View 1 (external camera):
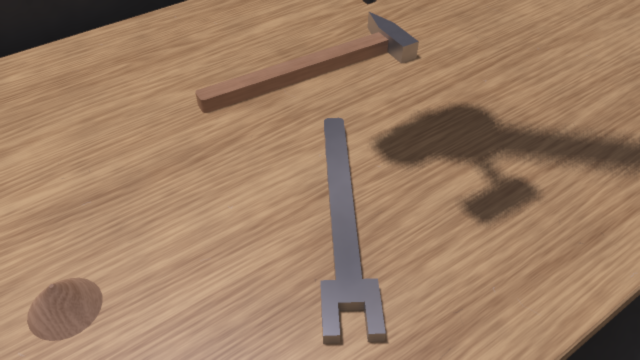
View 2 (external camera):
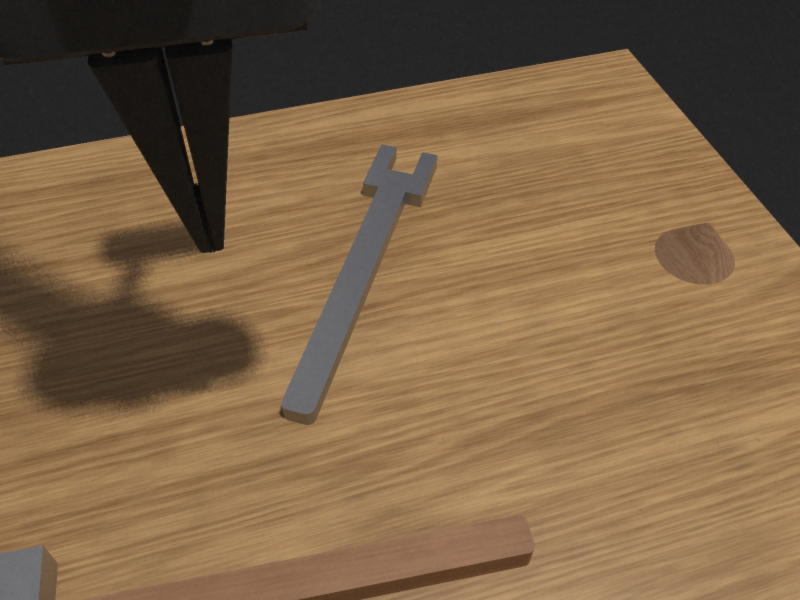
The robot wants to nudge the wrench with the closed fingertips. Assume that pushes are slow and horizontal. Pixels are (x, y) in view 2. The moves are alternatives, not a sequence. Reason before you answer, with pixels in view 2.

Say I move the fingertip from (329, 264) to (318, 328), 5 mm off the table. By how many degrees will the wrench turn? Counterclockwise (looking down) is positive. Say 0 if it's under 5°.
Center of mass: (365, 256)
Looking along the push, its line passes 25 mm right of the center of mass.
The fingertip meets that side 78° from head-on, so it slides along it, and the force ends up near the center of mass.
Answer: 0

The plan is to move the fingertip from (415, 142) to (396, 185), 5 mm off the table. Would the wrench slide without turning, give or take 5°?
Center of mass: (365, 256)
The line of the push goes through the center of mass.
That leaves almost no lever to turn it.
Answer: Yes

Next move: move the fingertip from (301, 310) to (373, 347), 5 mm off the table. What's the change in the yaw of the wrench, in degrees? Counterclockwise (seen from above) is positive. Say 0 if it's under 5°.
Center of mass: (365, 256)
Looking along the push, its line passes 65 mm right of the center of mass.
Pushing on the right turns it counterclockwise.
Answer: 18

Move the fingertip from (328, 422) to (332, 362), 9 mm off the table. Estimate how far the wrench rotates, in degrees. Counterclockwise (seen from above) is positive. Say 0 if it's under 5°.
Center of mass: (365, 256)
Looking along the push, its line passes 18 mm left of the center of mass.
The fingertip meets that side 74° from head-on, so it slides along it, and the force ends up near the center of mass.
Answer: 0

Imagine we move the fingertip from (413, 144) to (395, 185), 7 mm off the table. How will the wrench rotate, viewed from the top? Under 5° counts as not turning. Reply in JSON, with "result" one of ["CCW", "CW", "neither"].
Center of mass: (365, 256)
The line of the push goes through the center of mass.
That leaves almost no lever to turn it.
Answer: {"result": "neither"}
